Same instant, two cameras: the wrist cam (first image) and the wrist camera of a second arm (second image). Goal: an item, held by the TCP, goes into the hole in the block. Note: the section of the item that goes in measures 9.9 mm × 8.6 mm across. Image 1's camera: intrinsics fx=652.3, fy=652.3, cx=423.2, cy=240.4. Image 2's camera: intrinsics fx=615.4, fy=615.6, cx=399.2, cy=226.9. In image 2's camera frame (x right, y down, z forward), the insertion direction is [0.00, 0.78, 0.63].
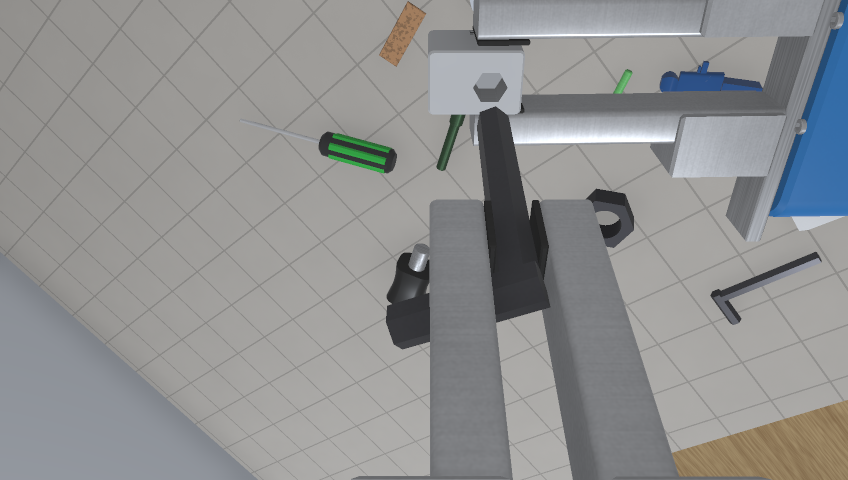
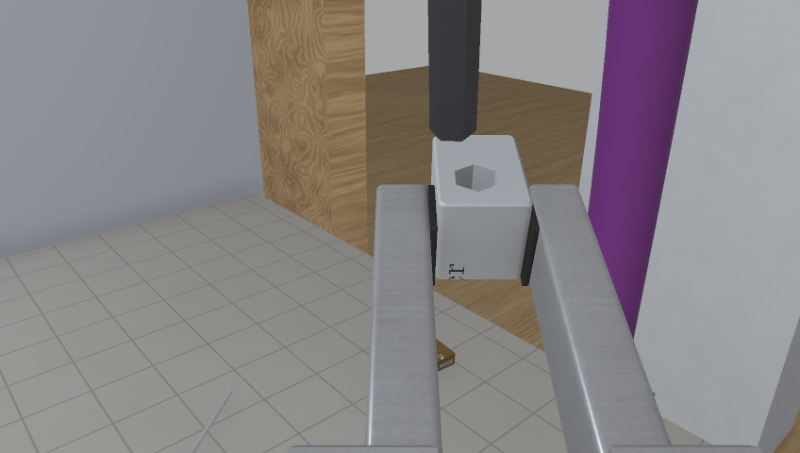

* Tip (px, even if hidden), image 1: (492, 120)
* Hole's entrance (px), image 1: (490, 87)
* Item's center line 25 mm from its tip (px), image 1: (498, 161)
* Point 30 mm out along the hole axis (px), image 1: (499, 127)
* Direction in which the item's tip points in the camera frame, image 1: [0.02, -0.59, 0.81]
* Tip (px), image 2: (452, 132)
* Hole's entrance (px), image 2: (475, 177)
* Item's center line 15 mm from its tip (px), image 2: (453, 65)
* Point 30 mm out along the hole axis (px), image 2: (488, 48)
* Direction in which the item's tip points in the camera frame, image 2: [0.04, 0.78, 0.62]
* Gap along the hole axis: 11.6 mm
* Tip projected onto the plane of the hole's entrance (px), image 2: (449, 177)
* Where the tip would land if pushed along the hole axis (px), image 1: (489, 105)
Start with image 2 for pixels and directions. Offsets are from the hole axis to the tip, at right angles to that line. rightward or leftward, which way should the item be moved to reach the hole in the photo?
rightward
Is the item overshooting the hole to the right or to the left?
left
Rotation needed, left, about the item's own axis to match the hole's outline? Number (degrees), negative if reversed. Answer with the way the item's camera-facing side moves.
22
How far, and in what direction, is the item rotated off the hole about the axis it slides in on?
22 degrees counterclockwise
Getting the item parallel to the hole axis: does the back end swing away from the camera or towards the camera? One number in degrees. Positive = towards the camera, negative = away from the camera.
0
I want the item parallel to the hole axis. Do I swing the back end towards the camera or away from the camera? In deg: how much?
0°
